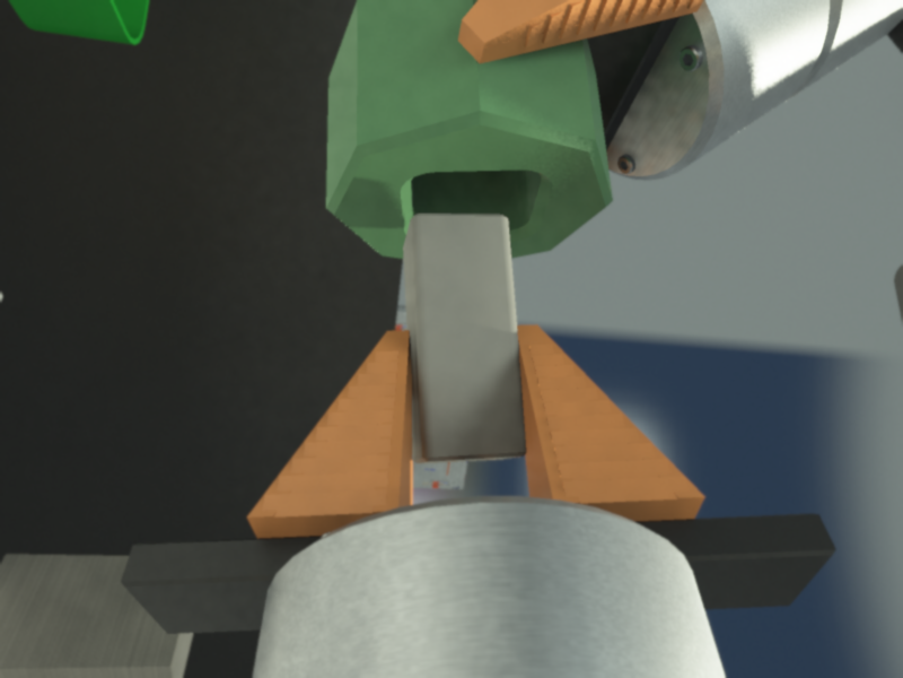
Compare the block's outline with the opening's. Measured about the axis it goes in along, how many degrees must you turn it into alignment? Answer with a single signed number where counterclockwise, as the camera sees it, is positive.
+7.8 degrees
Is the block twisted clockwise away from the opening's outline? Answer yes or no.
Yes
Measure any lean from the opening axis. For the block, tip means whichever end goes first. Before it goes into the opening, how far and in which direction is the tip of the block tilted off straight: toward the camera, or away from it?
6.1° toward the camera
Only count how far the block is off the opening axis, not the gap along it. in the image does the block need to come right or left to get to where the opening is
right
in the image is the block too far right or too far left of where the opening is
too far left
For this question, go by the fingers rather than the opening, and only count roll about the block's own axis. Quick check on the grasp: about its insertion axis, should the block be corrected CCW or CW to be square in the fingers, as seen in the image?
CCW
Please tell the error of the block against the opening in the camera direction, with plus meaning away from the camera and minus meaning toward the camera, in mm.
-2 mm
